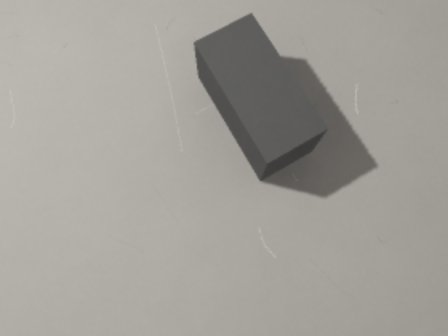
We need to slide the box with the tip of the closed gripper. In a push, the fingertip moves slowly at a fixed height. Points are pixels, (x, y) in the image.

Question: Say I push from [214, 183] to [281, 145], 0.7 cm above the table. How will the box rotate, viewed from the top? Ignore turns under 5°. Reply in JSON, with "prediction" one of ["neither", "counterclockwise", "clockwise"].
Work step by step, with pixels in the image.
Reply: In the image, it goes mostly right.
The center of mass is at [255, 99]. Projected to the push's height, it's at [254, 110].
The push's line passes below the center of mass.
Pushing right, below the center of mass, turns it counterclockwise.
Answer: {"prediction": "counterclockwise"}
